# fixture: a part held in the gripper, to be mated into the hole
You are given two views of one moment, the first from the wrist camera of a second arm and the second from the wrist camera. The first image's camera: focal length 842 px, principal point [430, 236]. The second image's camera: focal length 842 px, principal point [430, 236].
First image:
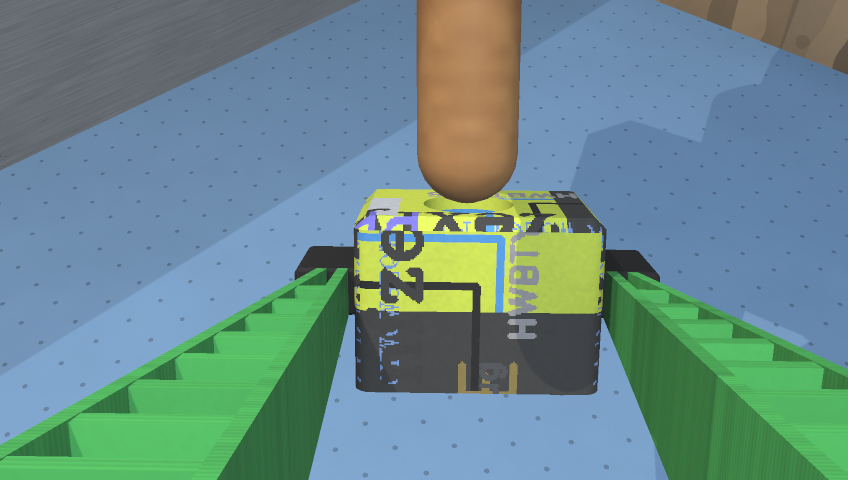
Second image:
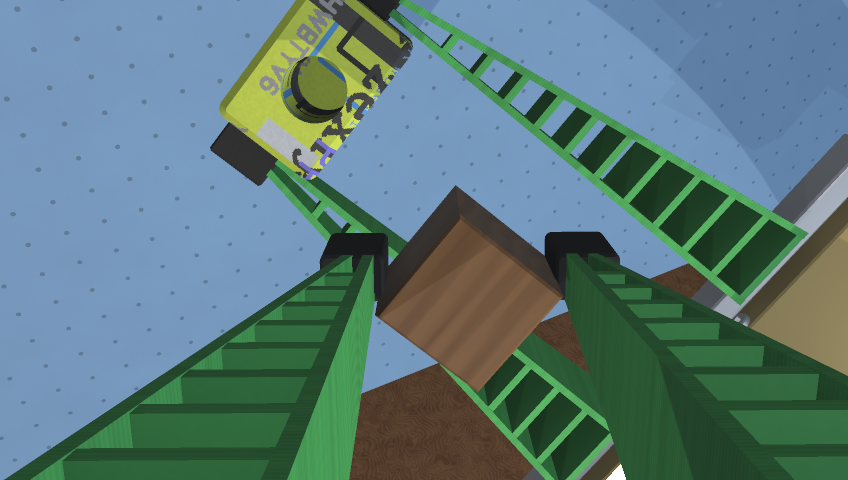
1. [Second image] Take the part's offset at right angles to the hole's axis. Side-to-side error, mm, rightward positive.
30.4 mm
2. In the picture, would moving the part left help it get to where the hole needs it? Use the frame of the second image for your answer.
Yes
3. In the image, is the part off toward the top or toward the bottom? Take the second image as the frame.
Bottom
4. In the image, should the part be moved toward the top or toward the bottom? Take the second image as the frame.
Top
